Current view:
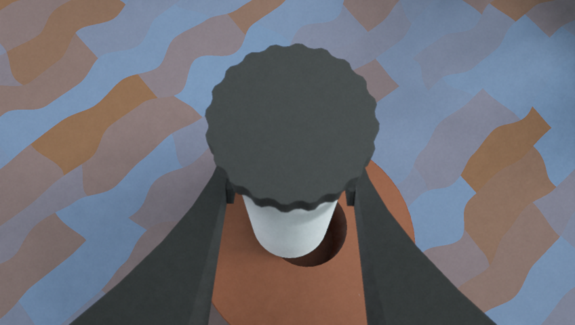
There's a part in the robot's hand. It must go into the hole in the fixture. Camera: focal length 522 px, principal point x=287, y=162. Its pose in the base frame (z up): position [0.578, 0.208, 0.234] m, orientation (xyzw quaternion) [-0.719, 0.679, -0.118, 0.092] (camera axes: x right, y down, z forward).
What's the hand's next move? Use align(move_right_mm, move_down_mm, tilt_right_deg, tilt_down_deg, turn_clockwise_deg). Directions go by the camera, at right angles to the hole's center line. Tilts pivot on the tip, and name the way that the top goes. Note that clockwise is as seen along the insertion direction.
align(6.1, 1.3, 3, 1, 0)
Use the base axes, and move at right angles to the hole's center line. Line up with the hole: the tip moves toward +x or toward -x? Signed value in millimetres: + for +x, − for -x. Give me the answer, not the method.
-1.0
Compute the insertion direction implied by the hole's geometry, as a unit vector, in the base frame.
[0.00, 0.00, -1.00]
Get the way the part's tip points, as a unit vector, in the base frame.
[-0.02, -0.05, -1.00]
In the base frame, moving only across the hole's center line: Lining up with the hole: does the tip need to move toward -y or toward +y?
-y
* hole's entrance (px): x=306, y=225
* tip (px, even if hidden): x=289, y=220
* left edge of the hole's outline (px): x=266, y=225
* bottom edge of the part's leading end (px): x=289, y=254
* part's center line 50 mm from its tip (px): x=290, y=179
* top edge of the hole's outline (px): x=306, y=186
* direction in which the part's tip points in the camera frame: [0.00, 0.32, 0.95]
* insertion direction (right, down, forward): [-0.04, 0.29, 0.96]
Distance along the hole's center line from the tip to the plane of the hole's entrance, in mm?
Can't tell exactly from nearly end-on: roughly 0 to 14 mm. A look from the side would help.
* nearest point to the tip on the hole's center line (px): x=307, y=224
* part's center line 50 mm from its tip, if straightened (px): x=299, y=184
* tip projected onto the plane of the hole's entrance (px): x=289, y=222
